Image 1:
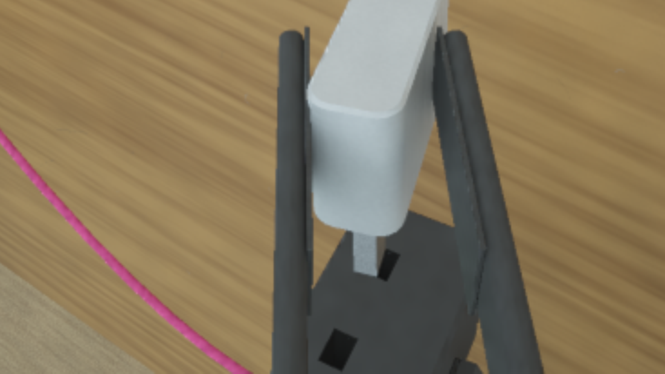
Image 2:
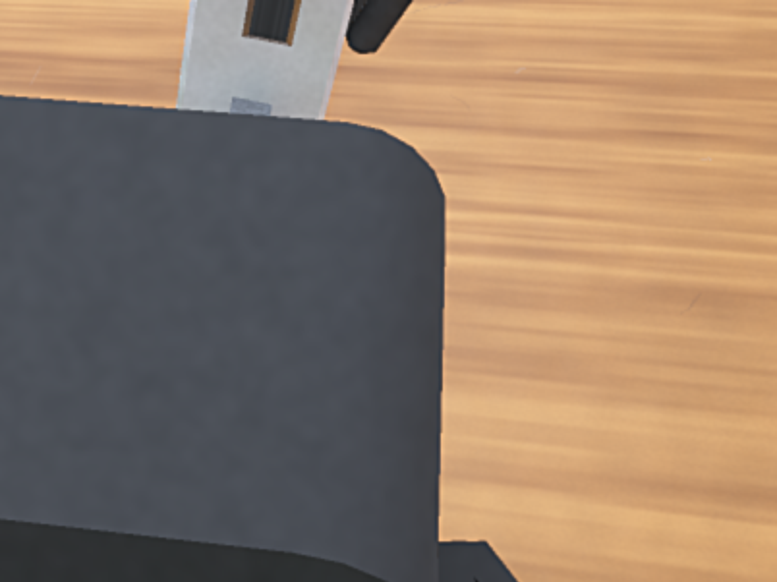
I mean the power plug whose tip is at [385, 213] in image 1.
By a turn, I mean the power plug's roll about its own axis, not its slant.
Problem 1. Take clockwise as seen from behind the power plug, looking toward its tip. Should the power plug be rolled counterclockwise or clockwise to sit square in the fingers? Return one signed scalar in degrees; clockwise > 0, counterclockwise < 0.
-19
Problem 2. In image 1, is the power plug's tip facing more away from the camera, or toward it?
Away
